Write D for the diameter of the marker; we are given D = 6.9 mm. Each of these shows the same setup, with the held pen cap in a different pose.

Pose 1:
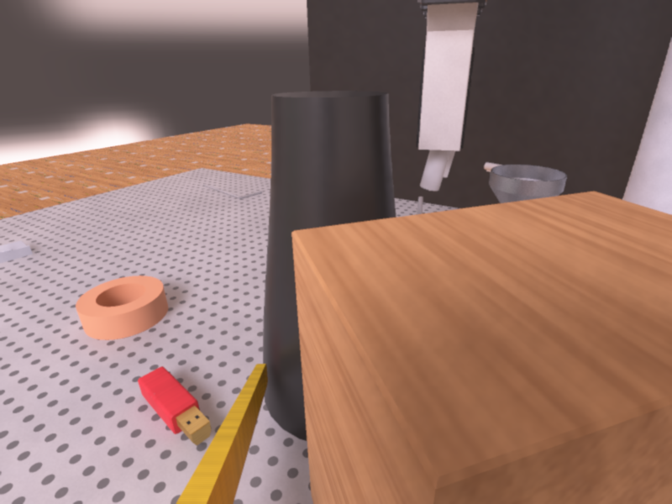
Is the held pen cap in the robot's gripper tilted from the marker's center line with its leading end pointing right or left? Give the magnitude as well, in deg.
11° left
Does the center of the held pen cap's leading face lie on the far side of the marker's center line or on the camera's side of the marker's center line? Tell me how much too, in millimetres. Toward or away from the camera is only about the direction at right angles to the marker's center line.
4 mm to the camera's side
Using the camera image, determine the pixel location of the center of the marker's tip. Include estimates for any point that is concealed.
[420, 197]

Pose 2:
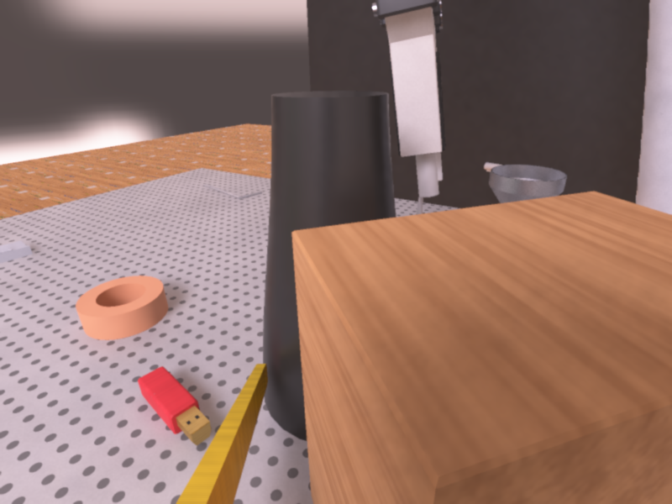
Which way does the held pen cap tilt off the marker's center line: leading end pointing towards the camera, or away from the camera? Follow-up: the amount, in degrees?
6° towards
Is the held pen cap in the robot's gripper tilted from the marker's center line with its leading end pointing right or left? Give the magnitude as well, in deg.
9° right
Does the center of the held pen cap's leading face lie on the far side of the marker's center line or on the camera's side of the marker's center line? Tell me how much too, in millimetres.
8 mm to the camera's side
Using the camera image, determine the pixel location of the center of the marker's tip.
[420, 197]

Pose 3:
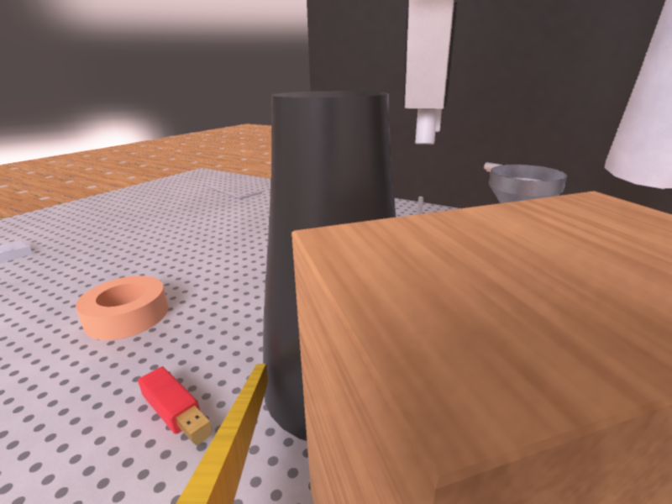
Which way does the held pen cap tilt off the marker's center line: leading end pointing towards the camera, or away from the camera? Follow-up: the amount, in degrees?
13° towards
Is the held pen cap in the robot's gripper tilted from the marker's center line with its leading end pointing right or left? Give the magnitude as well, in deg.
0°
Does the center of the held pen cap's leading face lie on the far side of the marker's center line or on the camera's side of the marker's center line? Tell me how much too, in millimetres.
11 mm to the far side
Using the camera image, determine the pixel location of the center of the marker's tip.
[420, 197]

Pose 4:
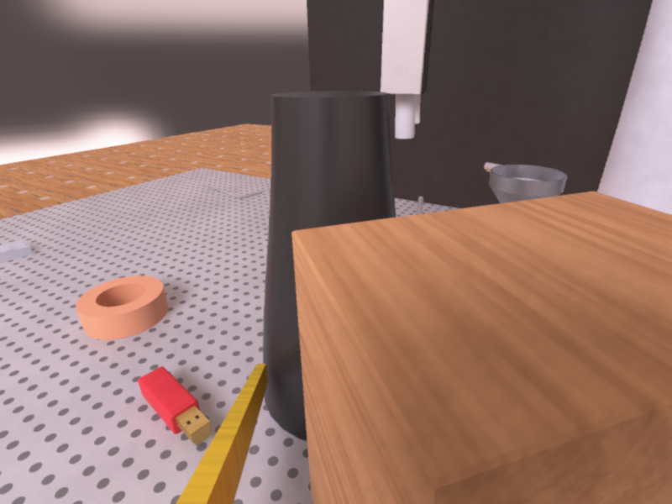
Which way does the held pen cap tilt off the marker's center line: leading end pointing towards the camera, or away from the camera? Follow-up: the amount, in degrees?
0°
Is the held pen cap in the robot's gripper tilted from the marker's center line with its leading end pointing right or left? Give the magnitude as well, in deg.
2° right
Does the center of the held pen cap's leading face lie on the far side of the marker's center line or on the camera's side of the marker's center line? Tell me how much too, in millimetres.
6 mm to the far side
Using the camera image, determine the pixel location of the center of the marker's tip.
[420, 197]

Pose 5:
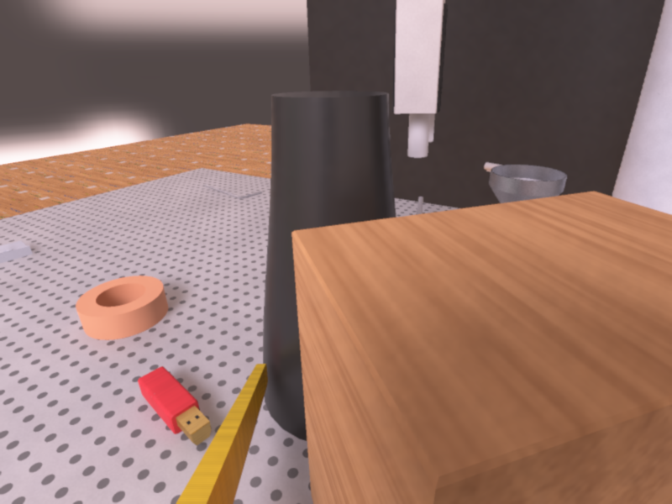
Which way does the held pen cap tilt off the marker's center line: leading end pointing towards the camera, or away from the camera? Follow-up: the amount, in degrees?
1° away
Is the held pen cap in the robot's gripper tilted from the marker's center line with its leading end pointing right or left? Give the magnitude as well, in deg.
1° right
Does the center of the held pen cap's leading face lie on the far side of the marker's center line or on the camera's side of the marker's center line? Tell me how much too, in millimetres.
2 mm to the camera's side
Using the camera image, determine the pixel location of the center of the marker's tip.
[420, 197]

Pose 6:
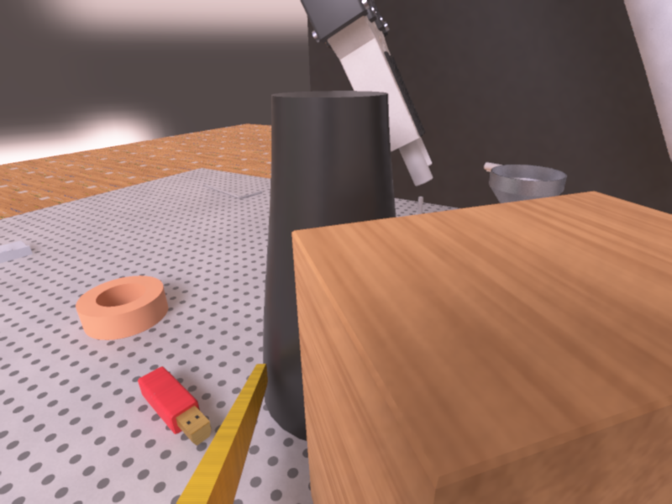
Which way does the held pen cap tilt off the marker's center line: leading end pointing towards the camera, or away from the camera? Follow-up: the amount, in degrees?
6° towards
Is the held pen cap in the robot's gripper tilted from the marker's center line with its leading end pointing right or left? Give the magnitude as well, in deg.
28° right
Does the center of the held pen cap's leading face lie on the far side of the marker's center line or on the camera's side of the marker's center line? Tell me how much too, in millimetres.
1 mm to the camera's side
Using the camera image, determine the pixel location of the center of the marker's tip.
[420, 197]

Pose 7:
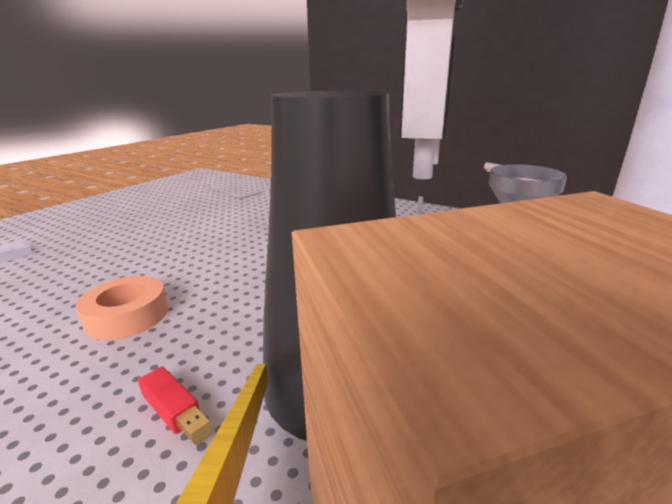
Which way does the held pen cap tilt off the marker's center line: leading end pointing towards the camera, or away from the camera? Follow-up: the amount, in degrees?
0°
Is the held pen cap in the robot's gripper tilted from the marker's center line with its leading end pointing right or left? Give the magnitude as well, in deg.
0°
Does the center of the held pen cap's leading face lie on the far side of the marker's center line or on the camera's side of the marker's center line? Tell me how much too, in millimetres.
0 mm
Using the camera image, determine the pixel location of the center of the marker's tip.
[420, 197]

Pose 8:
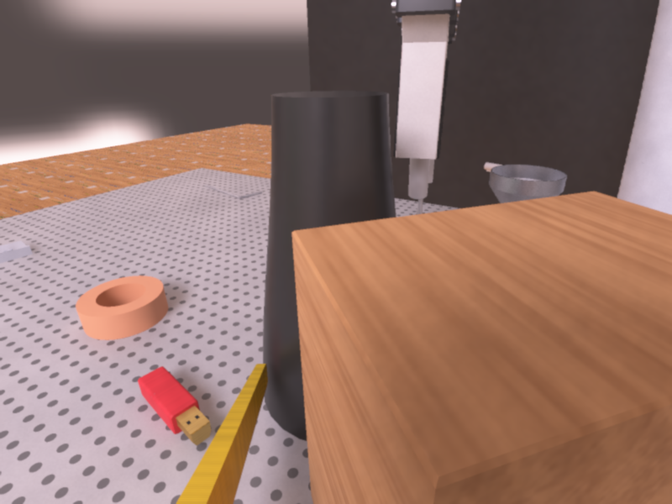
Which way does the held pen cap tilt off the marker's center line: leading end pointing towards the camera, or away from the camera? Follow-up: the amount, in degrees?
13° away
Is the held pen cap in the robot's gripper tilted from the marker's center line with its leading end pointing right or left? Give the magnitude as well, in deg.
1° right
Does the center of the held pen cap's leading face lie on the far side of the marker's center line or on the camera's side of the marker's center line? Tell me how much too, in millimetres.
0 mm
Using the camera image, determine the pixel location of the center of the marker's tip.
[420, 197]
